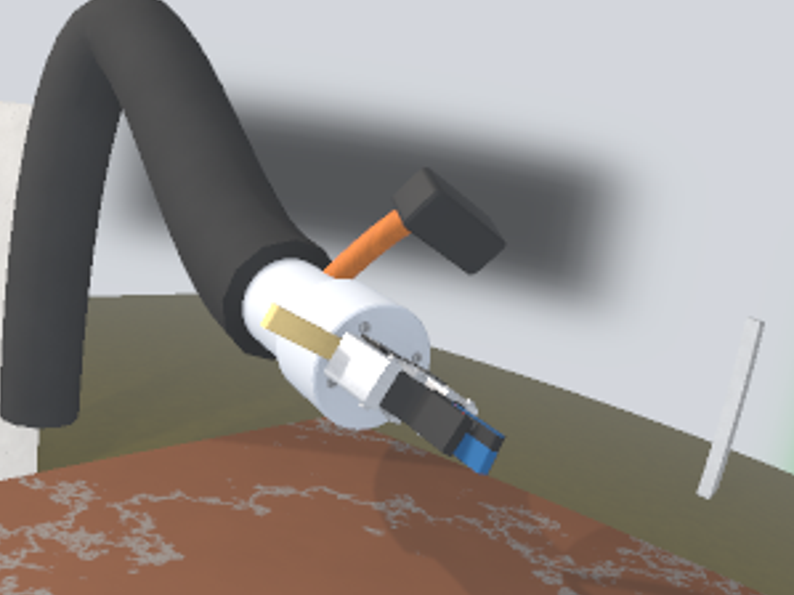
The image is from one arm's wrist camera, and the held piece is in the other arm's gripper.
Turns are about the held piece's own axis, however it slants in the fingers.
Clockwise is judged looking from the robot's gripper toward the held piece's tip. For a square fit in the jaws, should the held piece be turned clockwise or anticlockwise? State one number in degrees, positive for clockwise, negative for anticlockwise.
-10
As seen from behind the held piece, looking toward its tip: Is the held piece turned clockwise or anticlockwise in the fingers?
clockwise
